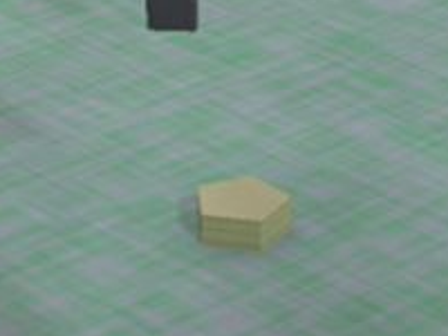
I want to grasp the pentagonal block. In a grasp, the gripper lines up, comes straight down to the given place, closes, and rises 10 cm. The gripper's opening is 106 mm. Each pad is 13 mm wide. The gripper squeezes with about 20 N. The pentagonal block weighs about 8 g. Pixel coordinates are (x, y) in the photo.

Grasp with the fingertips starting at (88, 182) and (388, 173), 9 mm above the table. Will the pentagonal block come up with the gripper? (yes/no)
no
